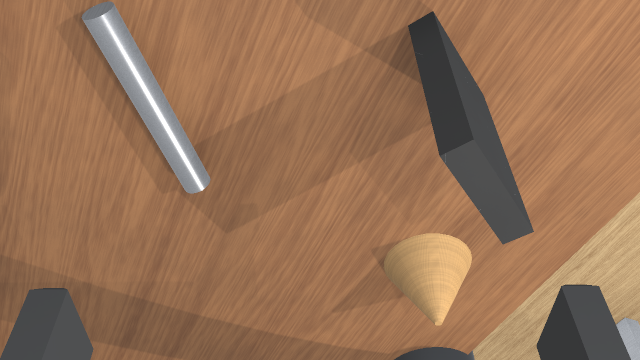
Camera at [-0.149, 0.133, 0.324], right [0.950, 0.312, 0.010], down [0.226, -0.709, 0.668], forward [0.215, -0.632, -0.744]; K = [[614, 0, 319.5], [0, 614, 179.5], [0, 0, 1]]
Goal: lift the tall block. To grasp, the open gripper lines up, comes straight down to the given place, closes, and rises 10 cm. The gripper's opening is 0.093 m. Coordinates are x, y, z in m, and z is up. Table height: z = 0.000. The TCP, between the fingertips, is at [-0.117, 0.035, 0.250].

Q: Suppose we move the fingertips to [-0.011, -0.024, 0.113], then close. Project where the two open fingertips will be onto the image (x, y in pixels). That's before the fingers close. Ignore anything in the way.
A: [393, 181] and [592, 180]

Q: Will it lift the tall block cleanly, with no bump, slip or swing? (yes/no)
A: yes
